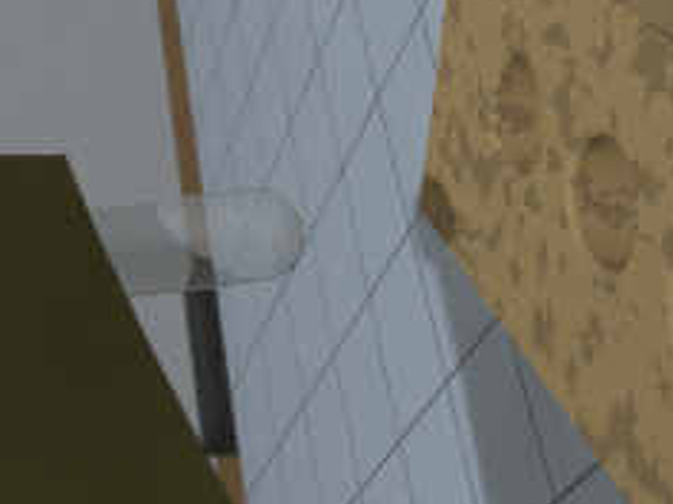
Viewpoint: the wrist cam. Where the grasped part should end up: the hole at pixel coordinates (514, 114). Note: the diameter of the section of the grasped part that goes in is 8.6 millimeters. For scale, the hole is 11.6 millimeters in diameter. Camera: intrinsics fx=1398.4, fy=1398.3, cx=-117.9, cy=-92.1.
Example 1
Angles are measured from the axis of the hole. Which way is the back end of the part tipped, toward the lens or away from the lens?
Away from the lens
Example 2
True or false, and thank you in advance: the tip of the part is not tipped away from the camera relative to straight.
True
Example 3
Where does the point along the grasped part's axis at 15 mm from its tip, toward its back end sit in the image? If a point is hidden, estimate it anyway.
(144, 249)
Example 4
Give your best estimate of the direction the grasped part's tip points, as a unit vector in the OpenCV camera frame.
[0.96, -0.19, -0.23]
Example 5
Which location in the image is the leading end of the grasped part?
(304, 228)
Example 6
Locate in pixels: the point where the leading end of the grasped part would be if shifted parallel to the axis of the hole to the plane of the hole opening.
(548, 233)
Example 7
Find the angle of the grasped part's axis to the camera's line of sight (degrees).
89°
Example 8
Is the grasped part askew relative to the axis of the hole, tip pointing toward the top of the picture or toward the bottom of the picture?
up
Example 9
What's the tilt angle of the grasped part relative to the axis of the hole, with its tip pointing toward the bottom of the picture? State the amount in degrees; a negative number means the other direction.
-9
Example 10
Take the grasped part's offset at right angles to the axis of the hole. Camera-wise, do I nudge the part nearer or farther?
farther
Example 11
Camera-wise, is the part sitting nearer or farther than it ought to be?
nearer
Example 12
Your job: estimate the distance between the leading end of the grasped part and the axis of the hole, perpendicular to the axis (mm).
12.5 mm
